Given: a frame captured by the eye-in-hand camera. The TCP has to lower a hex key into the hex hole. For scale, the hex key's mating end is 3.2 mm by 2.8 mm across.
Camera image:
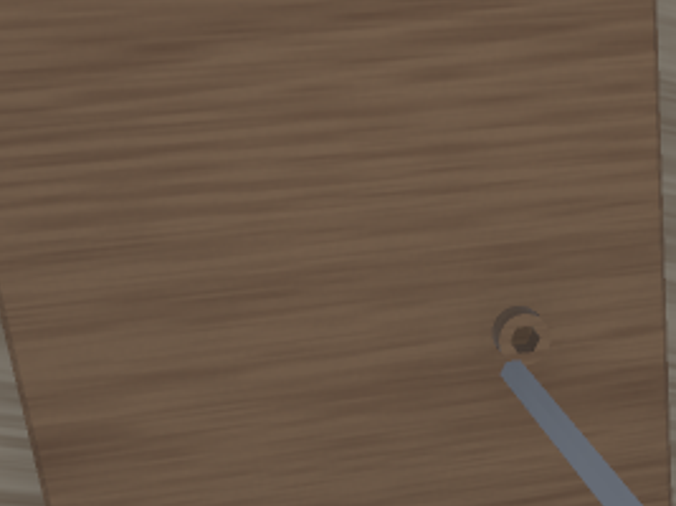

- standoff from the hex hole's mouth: 7.8 mm

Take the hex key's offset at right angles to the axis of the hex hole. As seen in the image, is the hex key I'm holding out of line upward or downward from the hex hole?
downward

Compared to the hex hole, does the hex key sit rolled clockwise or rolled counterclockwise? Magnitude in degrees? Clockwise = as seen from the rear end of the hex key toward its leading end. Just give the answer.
0°
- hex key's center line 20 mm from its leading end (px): (570, 441)

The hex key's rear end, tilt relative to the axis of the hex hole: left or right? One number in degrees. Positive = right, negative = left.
+4

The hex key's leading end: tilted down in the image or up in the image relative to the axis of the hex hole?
up
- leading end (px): (513, 371)
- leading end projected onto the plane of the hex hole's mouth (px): (498, 353)

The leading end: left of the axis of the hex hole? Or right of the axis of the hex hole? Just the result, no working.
left

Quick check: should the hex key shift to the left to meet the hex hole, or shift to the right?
It should shift to the right.
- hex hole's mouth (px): (525, 339)
